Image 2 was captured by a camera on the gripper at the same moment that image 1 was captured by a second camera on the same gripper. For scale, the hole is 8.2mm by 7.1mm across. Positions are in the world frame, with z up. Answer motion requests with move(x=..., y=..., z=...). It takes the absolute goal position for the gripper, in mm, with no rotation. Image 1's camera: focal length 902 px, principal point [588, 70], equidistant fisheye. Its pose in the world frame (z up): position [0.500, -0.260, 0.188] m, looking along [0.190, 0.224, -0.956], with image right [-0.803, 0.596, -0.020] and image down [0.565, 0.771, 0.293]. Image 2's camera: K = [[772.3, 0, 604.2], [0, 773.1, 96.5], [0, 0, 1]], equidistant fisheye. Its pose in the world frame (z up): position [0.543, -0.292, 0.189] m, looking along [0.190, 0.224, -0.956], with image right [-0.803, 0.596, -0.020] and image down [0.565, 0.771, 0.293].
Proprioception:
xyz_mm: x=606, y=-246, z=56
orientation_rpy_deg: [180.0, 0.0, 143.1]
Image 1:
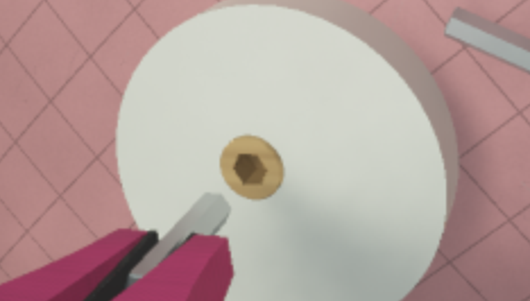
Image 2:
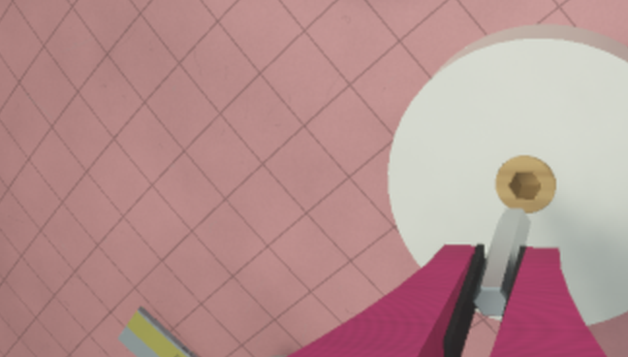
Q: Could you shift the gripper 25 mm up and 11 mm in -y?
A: move(x=606, y=-257, z=81)
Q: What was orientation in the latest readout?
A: [180.0, 0.0, 143.1]
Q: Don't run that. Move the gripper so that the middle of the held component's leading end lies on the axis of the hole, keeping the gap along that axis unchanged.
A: move(x=606, y=-246, z=56)
